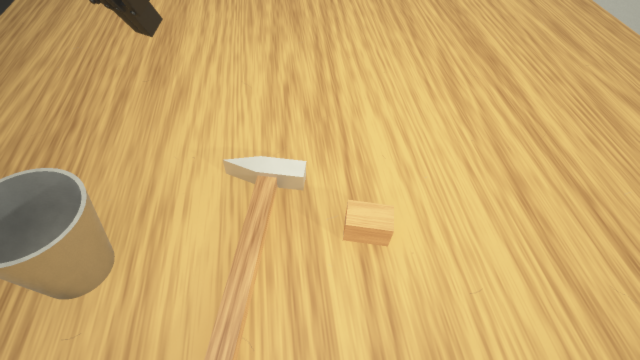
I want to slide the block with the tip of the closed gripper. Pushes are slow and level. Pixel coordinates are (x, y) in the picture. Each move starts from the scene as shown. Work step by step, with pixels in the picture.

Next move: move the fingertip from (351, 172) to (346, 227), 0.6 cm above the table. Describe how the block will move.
Center of mass: (368, 223)
Looking along the push, its line passes 1.8 cm right of the center of mass.
Pushing on the right turns it counterclockwise.
Answer: It slides, and turns counterclockwise by about 65° (seen from above).

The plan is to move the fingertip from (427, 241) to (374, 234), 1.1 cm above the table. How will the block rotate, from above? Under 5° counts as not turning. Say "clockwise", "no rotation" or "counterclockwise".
Center of mass: (368, 223)
Looking along the push, its line passes 1.0 cm left of the center of mass.
Pushing on the left turns it clockwise.
Answer: clockwise

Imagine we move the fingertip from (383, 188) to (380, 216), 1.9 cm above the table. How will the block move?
Center of mass: (368, 223)
Looking along the push, its line passes 0.9 cm left of the center of mass.
Pushing on the left turns it clockwise.
Answer: It slides, and turns clockwise by about 15° (seen from above).

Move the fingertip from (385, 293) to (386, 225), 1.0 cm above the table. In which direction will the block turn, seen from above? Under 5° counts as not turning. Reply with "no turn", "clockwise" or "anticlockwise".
Center of mass: (368, 223)
Looking along the push, its line passes 1.6 cm right of the center of mass.
Pushing on the right turns it counterclockwise.
Answer: anticlockwise

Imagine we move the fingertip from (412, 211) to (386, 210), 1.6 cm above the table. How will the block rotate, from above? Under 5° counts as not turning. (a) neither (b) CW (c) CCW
Center of mass: (368, 223)
Looking along the push, its line passes 1.3 cm right of the center of mass.
Pushing on the right turns it counterclockwise.
Answer: c
